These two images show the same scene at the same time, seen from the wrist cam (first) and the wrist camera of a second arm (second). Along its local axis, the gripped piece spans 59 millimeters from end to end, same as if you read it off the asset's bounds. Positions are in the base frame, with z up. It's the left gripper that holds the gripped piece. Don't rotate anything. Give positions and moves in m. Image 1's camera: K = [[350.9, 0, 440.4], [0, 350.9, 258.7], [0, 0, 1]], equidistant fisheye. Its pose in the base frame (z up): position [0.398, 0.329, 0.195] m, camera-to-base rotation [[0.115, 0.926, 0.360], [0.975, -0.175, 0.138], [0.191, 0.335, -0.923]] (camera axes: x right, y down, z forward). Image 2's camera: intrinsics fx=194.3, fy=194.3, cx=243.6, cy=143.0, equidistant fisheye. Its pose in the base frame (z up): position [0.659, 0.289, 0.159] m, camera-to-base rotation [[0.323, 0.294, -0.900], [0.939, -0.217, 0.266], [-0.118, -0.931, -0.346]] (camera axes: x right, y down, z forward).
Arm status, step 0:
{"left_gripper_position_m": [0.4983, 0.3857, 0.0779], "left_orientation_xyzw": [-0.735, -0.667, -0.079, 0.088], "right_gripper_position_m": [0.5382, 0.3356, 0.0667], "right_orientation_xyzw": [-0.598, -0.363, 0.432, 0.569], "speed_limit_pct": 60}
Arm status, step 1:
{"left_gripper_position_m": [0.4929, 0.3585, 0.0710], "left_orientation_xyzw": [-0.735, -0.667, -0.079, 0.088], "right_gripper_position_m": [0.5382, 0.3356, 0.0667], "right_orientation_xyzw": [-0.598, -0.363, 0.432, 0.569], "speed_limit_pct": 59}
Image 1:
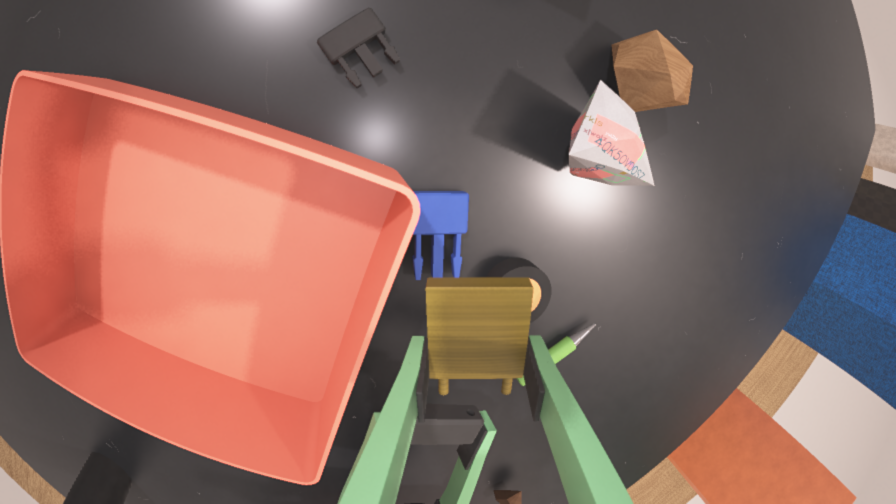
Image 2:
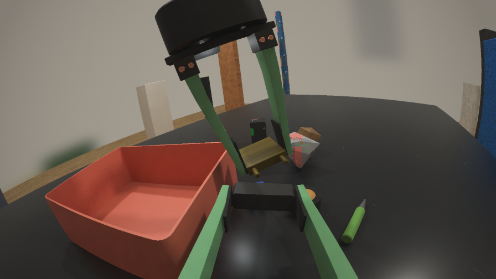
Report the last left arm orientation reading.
[-0.735, -0.667, -0.079, 0.088]
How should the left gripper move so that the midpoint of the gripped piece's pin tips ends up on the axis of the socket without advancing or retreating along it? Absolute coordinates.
[0.4902, 0.3532, 0.0638]
